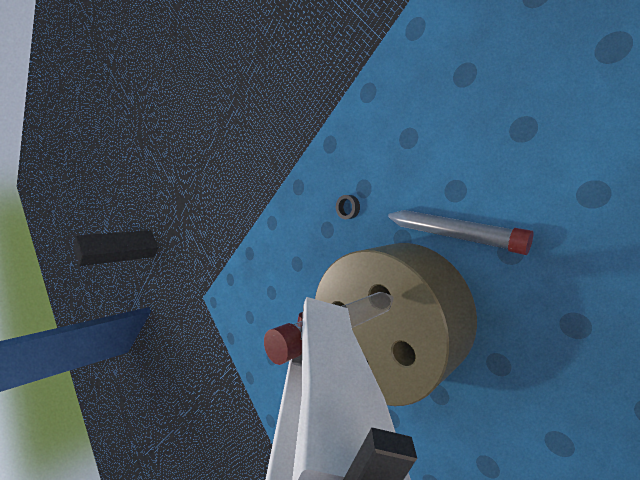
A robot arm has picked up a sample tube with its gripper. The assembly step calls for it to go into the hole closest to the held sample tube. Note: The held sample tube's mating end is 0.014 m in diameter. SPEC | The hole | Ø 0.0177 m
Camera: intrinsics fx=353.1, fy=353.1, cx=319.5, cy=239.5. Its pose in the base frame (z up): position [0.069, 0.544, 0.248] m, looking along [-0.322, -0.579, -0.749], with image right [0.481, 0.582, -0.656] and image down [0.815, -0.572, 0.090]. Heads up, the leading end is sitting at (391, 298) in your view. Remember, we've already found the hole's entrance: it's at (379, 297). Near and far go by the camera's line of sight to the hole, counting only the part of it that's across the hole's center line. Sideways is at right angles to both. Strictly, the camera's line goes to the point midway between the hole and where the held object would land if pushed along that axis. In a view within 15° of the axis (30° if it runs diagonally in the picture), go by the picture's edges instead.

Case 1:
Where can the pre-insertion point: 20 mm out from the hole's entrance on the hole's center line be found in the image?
(364, 303)
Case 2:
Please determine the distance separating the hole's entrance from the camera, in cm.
26.6 cm
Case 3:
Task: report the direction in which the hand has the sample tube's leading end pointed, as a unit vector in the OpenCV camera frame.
[0.66, -0.09, 0.75]
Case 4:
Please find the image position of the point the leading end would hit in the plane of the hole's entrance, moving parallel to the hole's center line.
(395, 296)
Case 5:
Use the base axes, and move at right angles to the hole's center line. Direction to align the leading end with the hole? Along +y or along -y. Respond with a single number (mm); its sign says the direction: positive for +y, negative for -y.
-12.0
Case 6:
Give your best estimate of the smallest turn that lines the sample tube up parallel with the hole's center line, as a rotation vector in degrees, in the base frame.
[0, 0, 0]
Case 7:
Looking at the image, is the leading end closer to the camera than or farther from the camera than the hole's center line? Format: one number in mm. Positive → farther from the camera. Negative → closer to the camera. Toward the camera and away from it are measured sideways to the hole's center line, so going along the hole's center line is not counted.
-12.9
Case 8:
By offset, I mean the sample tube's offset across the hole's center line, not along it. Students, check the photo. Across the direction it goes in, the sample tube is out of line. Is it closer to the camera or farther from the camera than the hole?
Closer
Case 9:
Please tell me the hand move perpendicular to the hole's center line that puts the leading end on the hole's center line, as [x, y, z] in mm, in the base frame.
[-5.9, -12.0, 0.0]
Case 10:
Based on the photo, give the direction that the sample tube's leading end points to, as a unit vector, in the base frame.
[0.00, 0.01, -1.00]
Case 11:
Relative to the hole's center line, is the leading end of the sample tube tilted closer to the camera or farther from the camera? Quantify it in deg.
0 degrees
